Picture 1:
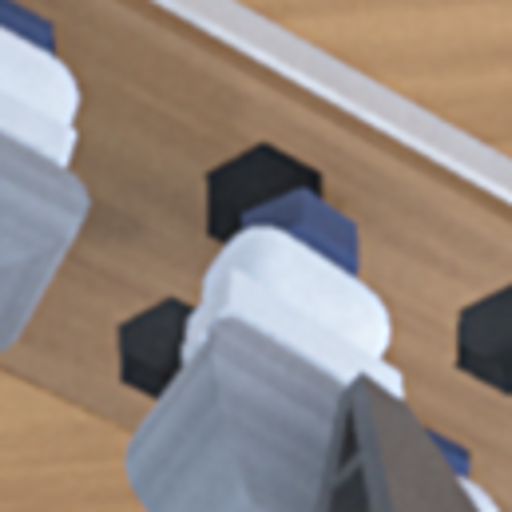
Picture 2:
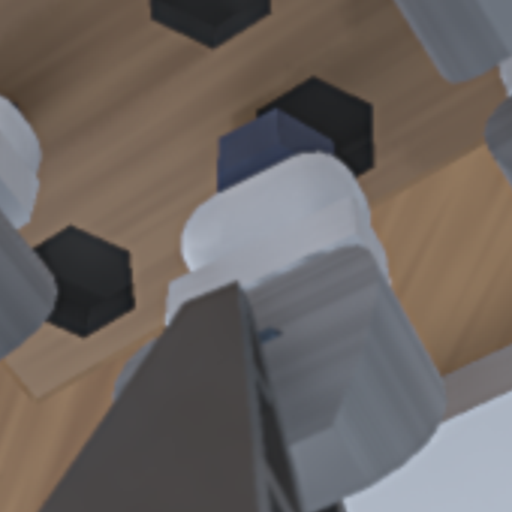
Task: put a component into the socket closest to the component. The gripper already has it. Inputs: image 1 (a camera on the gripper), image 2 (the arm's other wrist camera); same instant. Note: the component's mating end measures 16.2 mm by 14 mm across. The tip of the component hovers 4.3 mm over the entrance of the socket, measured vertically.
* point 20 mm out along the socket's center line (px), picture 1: [260, 270]
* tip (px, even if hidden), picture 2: [274, 167]
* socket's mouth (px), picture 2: [315, 139]
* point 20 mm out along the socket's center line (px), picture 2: [320, 206]

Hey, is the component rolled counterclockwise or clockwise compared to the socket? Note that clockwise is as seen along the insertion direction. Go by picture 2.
clockwise

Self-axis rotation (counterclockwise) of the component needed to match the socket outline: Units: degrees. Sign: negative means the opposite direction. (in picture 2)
5
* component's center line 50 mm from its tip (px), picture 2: [278, 369]

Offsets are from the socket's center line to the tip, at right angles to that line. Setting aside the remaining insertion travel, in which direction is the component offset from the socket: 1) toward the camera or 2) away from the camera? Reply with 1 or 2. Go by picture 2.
2

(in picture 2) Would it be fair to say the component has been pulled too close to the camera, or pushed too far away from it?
pushed
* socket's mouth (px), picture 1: [264, 204]
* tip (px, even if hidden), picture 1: [297, 246]
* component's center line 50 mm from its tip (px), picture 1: [293, 448]
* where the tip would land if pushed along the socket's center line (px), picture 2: [274, 153]
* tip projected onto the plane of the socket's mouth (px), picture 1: [297, 233]

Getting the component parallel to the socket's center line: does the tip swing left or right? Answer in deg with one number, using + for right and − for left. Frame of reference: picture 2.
0

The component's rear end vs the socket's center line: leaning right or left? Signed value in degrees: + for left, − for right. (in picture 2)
0
